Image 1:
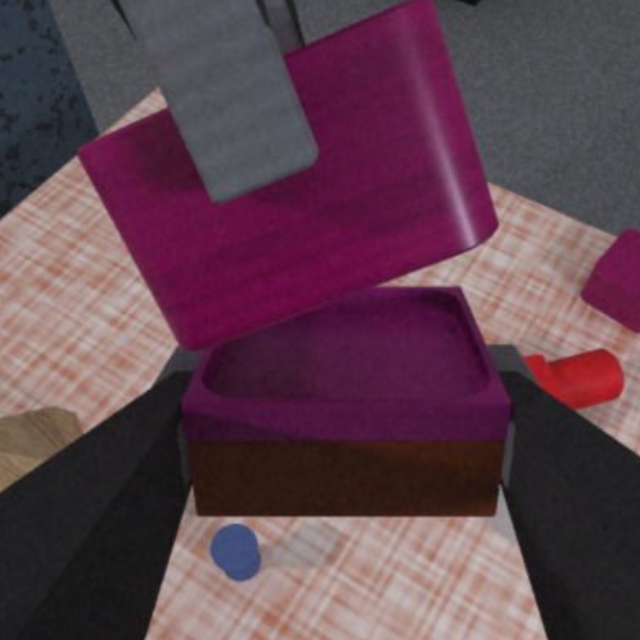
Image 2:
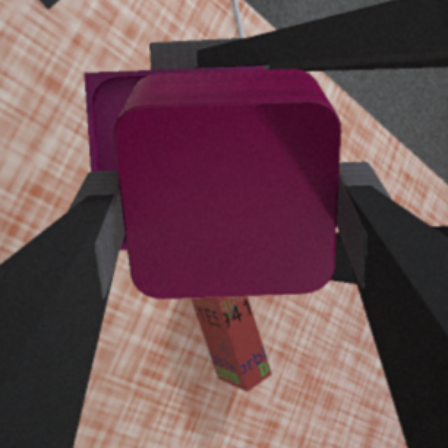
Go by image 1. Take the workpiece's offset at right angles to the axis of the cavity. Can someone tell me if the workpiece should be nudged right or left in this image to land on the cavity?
It should be nudged right.

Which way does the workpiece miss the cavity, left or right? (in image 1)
left

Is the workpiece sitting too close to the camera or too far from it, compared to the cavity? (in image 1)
Too close

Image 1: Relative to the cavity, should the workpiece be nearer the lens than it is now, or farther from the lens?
Farther

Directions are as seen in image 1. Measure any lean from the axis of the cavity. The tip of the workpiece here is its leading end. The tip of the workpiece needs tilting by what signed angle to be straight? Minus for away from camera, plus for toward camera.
-4.2°

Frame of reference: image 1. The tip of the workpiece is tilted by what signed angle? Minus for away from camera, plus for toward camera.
+4.2°

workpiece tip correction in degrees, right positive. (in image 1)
-21.5

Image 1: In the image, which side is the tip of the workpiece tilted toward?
Right
